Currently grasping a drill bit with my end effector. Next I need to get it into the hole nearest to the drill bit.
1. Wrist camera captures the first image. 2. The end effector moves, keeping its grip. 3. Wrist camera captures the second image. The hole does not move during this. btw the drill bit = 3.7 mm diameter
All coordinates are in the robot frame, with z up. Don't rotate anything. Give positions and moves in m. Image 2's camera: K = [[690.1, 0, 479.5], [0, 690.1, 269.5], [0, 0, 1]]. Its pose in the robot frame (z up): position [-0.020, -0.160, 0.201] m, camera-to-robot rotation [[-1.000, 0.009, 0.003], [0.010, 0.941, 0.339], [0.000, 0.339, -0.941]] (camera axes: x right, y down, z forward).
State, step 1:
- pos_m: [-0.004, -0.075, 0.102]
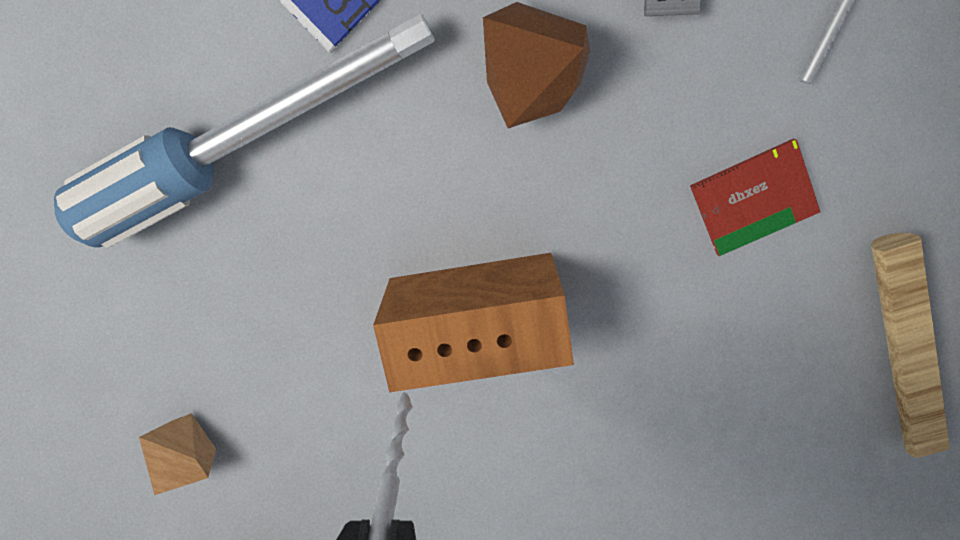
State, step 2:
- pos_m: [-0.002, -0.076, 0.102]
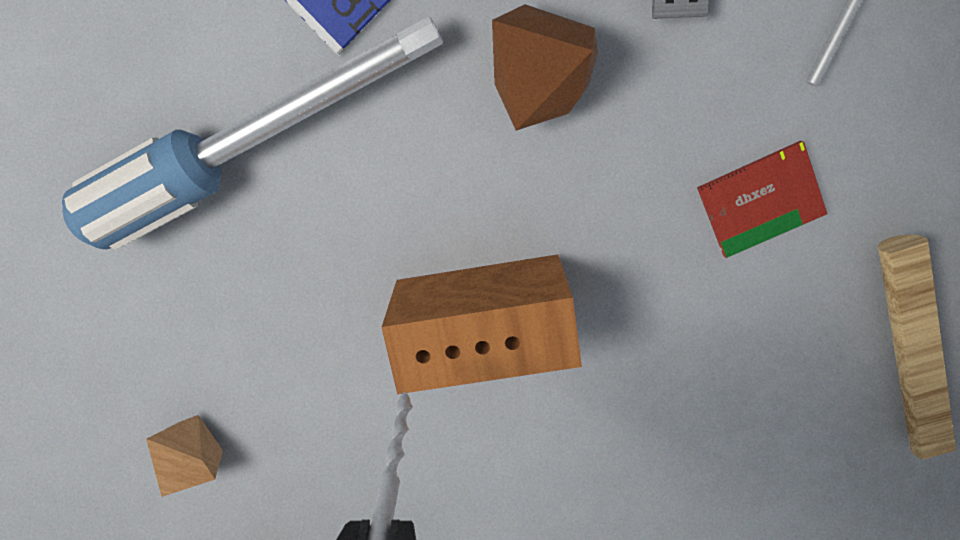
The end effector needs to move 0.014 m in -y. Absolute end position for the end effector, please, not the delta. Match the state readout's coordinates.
[-0.002, -0.090, 0.102]
